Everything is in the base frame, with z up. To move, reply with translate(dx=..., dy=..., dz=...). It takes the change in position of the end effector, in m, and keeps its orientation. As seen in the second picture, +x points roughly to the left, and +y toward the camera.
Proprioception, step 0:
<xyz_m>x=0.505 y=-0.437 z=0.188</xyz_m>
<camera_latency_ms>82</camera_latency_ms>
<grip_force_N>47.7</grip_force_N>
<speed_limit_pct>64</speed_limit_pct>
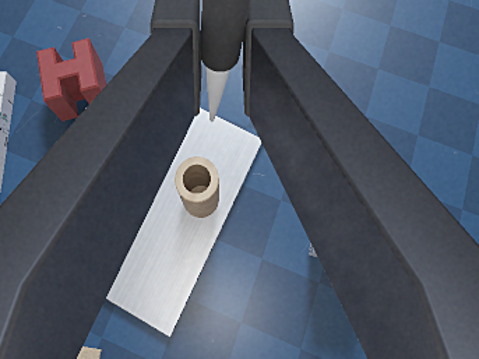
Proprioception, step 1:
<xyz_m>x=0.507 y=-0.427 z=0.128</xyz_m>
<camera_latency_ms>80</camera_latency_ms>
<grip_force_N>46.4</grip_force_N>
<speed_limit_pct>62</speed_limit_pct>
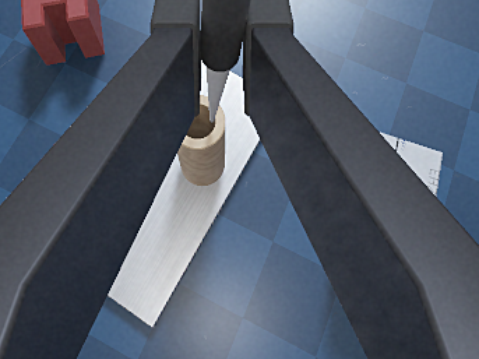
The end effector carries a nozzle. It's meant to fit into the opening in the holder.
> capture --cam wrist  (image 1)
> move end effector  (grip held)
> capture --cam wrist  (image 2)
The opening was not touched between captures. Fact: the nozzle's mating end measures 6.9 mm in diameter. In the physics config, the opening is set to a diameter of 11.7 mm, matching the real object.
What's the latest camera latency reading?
80 ms
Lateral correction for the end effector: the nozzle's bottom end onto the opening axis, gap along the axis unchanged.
translate(dx=0.005, dy=-0.001, dz=0.000)
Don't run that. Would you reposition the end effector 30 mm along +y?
translate(dx=0.000, dy=0.030, dz=0.000)
